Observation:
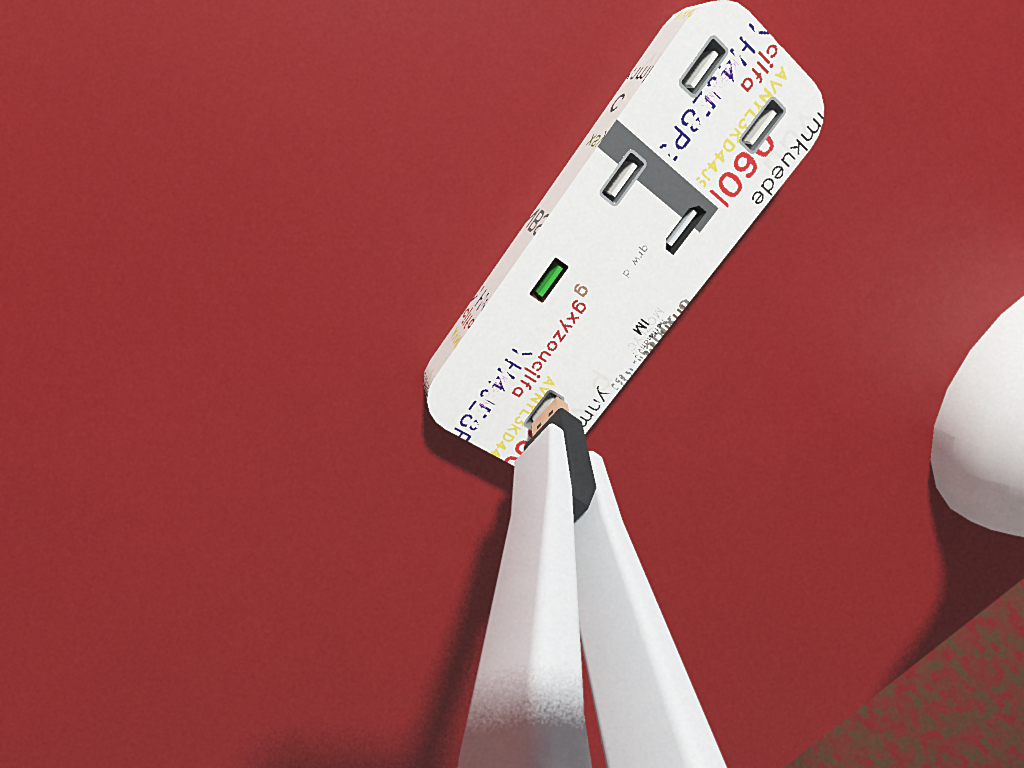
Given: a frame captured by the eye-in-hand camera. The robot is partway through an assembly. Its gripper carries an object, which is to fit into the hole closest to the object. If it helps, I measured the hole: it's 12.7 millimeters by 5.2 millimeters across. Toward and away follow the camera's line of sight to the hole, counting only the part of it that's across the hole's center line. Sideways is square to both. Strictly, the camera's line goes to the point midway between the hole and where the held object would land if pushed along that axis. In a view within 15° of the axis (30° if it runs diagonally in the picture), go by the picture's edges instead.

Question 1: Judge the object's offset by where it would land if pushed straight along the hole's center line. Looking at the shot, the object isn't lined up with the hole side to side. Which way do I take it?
Left
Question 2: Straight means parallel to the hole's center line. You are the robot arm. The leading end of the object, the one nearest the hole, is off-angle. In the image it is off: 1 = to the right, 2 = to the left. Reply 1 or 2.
1
